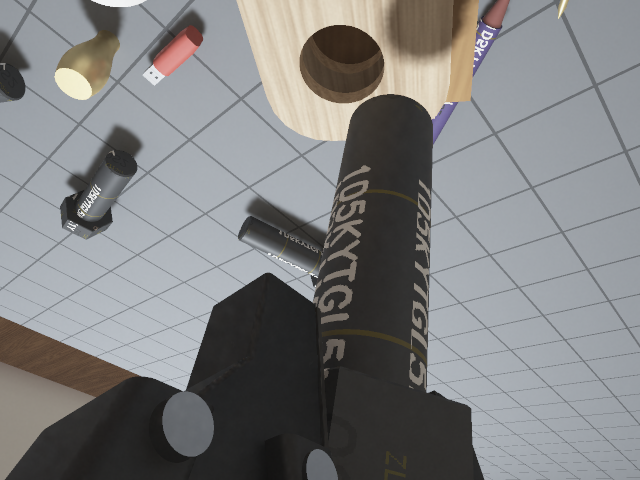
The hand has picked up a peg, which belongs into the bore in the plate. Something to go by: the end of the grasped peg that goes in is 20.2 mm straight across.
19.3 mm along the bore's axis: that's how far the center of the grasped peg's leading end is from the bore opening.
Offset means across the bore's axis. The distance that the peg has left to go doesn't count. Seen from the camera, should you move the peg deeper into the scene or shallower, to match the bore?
Shallower
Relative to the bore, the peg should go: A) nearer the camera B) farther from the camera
A
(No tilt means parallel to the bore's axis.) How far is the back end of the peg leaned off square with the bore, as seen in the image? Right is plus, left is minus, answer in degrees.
-2°
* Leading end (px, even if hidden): (390, 127)
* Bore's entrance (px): (341, 67)
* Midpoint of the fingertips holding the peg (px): (357, 366)
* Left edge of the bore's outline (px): (299, 62)
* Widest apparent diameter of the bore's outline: 85 px
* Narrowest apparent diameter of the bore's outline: 78 px
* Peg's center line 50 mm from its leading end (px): (370, 305)
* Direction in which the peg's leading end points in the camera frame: [0.17, -0.78, 0.60]
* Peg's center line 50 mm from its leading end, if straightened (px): (379, 306)
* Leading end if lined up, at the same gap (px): (332, 111)
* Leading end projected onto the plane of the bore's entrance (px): (393, 82)
